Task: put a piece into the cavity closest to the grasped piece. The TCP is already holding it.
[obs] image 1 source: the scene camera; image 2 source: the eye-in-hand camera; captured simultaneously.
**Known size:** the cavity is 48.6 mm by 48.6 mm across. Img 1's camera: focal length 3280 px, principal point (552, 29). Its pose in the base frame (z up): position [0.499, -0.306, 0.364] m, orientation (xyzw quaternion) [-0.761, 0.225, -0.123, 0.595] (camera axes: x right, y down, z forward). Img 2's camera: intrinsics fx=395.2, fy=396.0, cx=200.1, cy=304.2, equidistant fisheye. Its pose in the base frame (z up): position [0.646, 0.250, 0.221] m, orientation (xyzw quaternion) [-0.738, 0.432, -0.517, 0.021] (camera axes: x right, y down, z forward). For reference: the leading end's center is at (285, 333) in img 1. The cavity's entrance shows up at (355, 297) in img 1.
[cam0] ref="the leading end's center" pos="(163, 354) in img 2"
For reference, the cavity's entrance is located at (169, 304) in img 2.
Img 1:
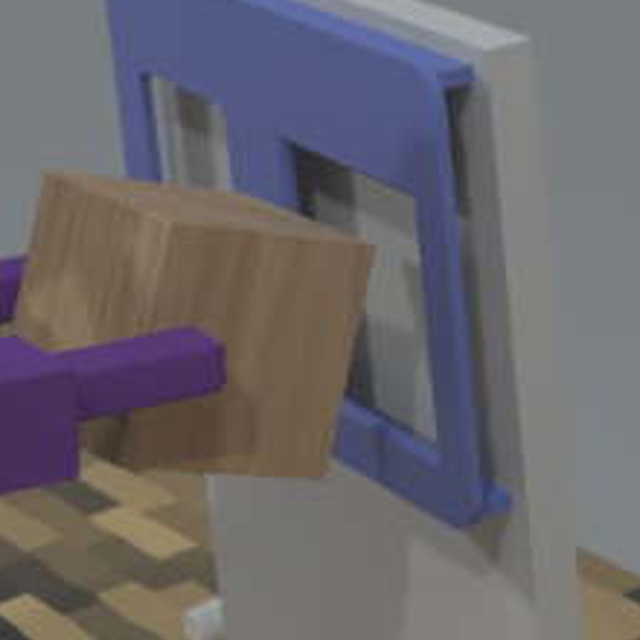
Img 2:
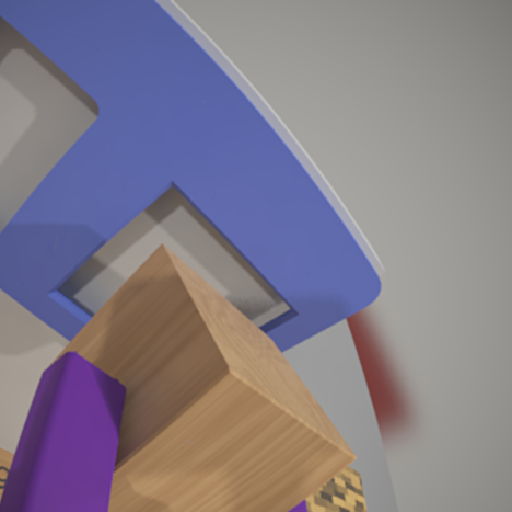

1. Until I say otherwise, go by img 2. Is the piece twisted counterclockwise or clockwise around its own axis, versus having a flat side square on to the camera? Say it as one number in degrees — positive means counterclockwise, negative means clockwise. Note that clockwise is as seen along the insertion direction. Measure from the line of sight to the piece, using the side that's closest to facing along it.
+31
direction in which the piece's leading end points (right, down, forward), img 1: [0.76, 0.14, 0.63]
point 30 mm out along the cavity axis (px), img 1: (208, 339)
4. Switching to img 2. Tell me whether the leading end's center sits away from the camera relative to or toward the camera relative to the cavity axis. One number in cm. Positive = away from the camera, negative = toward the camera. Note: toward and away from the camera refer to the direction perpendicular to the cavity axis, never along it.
+0.3
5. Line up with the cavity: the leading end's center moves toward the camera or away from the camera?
toward
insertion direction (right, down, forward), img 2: [0.06, -0.65, 0.76]
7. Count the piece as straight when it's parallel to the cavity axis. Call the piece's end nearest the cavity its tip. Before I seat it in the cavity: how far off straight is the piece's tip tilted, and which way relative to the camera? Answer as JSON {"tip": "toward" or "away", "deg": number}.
{"tip": "away", "deg": 14}
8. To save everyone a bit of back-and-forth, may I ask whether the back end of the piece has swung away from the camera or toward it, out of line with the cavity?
Toward
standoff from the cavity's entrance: 1.6 cm
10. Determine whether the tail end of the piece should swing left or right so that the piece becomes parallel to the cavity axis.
left
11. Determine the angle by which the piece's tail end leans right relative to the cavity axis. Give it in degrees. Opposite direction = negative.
+17
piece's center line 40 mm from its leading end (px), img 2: (209, 485)
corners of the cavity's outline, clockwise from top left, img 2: (52, 294), (171, 188), (292, 313), (169, 381)
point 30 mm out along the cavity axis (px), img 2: (154, 392)
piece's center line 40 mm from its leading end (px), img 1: (95, 315)
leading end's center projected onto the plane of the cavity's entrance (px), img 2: (170, 312)
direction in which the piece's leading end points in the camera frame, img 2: [-0.27, -0.49, 0.83]
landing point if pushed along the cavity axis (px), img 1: (363, 311)
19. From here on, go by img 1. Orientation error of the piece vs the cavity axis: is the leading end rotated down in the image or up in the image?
down
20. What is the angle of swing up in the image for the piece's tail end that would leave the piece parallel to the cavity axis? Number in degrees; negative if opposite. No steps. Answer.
-17
